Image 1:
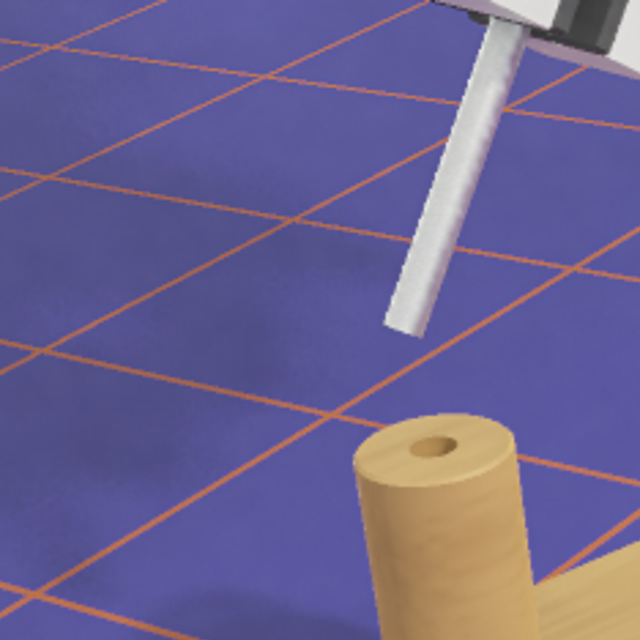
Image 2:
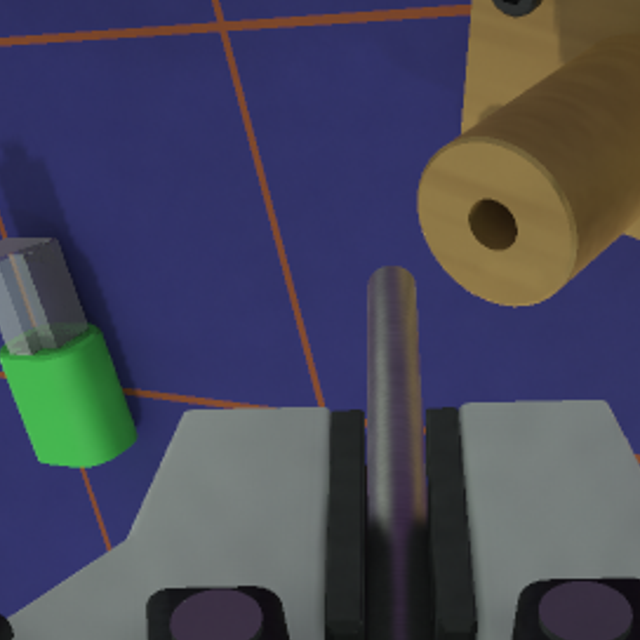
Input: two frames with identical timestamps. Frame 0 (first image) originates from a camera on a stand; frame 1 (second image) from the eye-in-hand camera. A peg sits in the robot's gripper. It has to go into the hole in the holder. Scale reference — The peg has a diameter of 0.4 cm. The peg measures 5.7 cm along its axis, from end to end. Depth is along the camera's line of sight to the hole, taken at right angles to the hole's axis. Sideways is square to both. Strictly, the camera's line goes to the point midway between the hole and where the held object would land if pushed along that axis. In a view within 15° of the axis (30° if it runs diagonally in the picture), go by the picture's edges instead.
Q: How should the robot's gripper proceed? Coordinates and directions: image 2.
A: Tilt the peg's rear end 24° up in the image and 25° away from the camera, pivoting on its tip. Move the peg 1 mm down in the image and 2 mm toward the camera. Then slide it straight in.

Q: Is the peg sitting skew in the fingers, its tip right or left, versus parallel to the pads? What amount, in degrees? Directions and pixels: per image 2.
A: 0°
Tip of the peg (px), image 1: [402, 331]
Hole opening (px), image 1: [433, 447]
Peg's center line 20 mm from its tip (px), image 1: [471, 137]
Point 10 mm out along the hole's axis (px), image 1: [420, 356]
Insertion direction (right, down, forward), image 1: [0.09, 0.87, 0.49]
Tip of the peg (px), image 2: [391, 286]
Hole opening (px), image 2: [492, 225]
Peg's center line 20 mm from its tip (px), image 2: [395, 424]
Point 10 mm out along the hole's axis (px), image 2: [432, 271]
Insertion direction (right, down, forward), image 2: [0.57, -0.43, 0.70]
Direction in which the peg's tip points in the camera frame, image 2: [0.00, -0.51, 0.86]
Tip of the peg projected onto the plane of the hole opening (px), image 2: [474, 223]
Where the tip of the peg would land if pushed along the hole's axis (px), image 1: [420, 454]

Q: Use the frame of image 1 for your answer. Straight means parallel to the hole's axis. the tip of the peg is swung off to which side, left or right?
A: left

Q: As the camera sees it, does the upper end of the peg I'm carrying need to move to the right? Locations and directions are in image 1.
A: No
